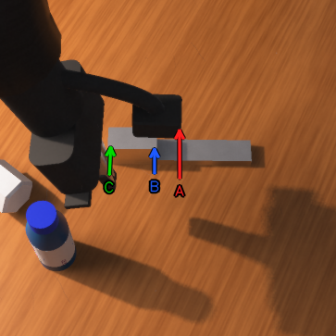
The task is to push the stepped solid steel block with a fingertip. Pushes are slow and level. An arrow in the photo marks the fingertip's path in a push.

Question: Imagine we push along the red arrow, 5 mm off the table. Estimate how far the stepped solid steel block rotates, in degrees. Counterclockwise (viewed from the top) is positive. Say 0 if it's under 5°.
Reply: 42
